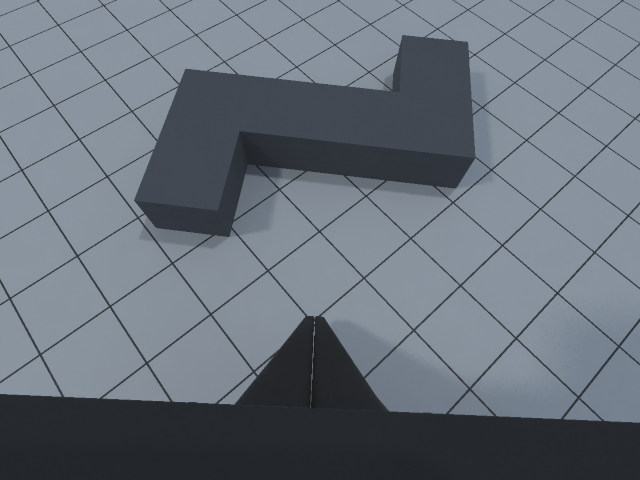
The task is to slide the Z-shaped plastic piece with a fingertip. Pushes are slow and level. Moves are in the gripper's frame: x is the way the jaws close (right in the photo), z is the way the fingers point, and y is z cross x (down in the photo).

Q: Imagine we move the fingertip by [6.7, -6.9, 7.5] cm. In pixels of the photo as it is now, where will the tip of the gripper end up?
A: [482, 91]

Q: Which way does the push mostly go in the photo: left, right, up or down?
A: up

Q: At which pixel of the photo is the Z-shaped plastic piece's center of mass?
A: [321, 129]

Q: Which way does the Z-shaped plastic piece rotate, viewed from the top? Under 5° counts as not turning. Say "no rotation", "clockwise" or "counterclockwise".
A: counterclockwise

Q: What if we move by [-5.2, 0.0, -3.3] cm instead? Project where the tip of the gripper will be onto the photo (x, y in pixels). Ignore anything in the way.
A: [85, 392]

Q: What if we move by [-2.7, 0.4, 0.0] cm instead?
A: [228, 328]

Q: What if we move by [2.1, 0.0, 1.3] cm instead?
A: [375, 301]

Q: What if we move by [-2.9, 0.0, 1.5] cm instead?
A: [232, 291]
